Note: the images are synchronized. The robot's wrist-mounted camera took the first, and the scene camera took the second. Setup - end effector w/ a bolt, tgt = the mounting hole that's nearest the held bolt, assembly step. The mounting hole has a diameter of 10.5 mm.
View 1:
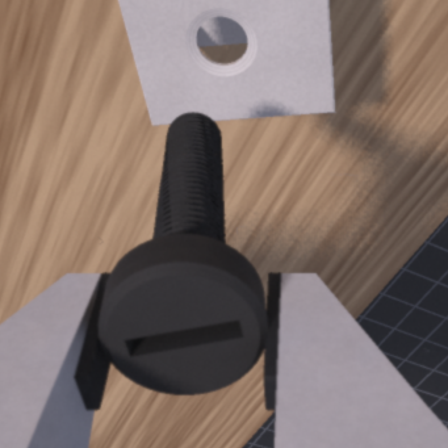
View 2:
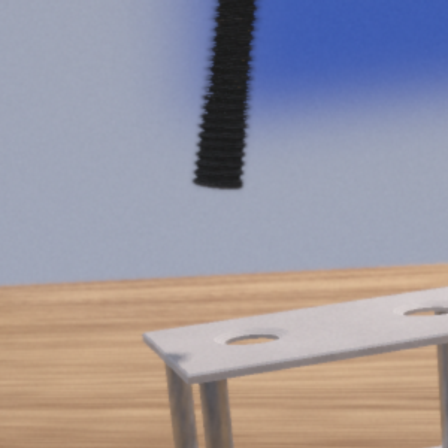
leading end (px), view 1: (194, 137)
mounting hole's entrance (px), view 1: (221, 43)
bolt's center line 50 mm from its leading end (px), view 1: (186, 297)
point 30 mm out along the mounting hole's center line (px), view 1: (208, 126)
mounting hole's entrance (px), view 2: (251, 335)
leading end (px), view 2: (217, 185)
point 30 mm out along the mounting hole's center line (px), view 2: (236, 177)
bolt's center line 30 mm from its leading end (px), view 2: (235, 17)
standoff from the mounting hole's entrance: 28.6 mm
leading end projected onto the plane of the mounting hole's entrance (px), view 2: (232, 335)
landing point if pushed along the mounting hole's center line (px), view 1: (208, 58)

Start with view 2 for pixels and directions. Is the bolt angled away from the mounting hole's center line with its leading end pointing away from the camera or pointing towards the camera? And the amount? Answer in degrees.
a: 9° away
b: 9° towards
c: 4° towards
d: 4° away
d

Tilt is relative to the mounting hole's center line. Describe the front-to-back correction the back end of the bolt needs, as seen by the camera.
Leaning away from the camera

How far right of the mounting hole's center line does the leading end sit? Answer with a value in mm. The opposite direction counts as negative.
-3.6

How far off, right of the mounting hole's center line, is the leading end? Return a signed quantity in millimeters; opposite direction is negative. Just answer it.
-3.6

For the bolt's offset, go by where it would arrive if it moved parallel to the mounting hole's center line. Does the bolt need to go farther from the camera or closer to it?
Closer to the camera, by 2.3 mm.

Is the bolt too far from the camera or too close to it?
Too far from the camera, by 2.3 mm.

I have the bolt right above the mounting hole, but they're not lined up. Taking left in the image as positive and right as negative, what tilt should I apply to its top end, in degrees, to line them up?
12°

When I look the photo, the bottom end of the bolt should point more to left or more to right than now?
right
